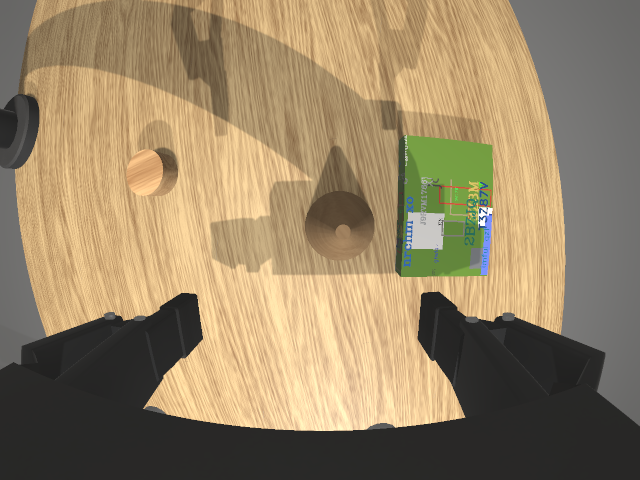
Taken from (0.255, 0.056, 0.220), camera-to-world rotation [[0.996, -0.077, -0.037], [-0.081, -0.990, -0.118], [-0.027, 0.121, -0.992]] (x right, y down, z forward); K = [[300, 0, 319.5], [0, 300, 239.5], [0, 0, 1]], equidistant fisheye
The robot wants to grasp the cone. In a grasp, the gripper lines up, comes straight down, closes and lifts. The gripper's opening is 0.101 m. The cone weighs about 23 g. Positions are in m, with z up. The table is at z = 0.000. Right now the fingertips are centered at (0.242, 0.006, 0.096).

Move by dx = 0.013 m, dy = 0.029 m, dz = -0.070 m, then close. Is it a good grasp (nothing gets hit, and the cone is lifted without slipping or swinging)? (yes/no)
yes

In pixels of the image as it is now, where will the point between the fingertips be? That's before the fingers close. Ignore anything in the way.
(331, 235)

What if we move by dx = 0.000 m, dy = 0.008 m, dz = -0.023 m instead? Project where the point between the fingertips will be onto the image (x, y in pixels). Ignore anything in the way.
(308, 288)

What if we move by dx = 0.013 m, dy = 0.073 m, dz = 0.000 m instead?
(323, 147)

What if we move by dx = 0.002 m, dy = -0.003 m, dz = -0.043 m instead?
(315, 296)

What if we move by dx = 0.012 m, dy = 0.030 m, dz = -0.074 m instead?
(329, 234)
